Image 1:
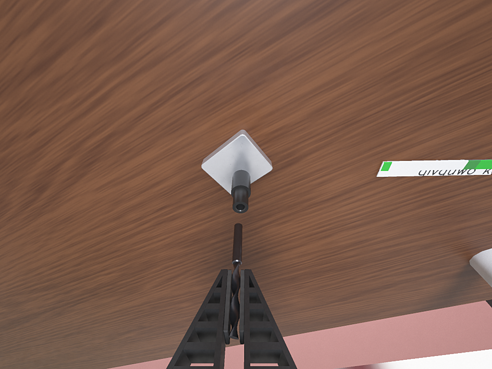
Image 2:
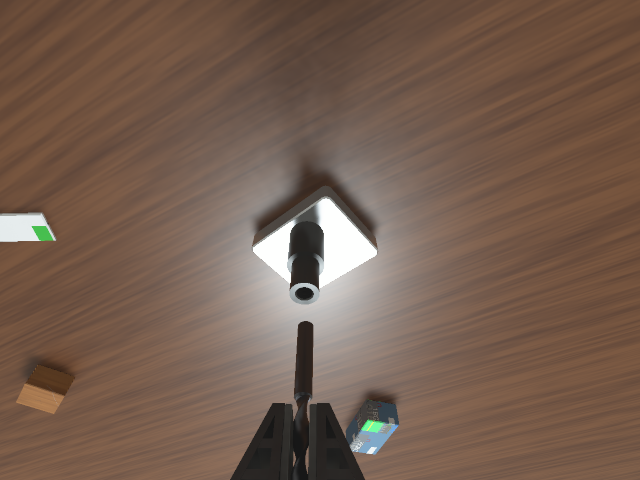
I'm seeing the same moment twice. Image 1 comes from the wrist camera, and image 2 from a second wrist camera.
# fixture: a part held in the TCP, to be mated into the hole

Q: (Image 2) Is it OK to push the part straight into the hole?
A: Not yet. Shift the part 1.0 mm to the left and 0.9 mm away from the viewer. Then guide it straight in.
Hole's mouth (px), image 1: [240, 207]
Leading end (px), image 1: [238, 225]
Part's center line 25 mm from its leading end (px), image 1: [237, 259]
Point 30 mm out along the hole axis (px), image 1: [239, 242]
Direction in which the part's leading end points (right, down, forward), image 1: [0.00, -0.60, 0.80]
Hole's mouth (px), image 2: [304, 294]
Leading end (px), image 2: [305, 325]
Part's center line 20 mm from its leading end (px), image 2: [303, 375]
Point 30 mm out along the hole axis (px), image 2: [301, 360]
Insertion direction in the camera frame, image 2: [0.00, -0.60, 0.80]
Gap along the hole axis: 16.1 mm
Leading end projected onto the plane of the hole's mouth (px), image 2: [307, 292]
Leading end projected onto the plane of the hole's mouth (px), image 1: [239, 208]
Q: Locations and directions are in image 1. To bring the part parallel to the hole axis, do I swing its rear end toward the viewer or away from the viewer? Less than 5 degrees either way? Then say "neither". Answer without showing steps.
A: neither
